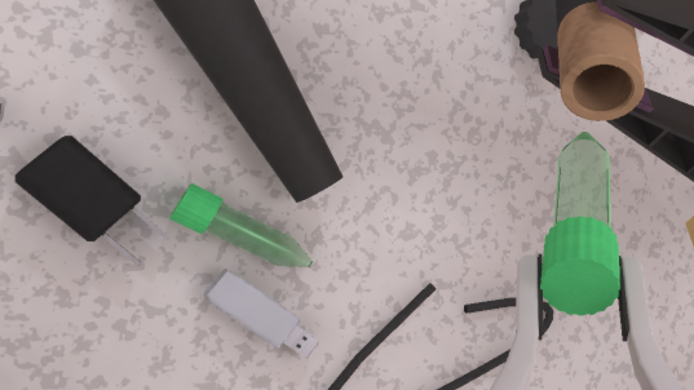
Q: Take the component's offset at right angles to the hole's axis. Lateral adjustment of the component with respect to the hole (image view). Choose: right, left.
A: Right

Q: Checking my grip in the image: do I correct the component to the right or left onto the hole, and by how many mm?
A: Right, 5.7 mm

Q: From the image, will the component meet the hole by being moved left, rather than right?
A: No

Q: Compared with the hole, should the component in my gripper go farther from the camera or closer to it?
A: It should go closer to the camera.

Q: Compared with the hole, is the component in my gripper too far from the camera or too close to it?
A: It's too far from the camera.

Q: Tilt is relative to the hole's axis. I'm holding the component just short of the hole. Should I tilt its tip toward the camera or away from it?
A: Toward the camera.

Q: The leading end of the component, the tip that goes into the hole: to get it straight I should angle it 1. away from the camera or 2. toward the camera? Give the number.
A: 2

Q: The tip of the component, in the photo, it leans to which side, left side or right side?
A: right

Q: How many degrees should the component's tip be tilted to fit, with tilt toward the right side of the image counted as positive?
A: -3°

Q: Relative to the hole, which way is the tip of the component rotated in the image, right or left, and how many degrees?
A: Right, 3 degrees
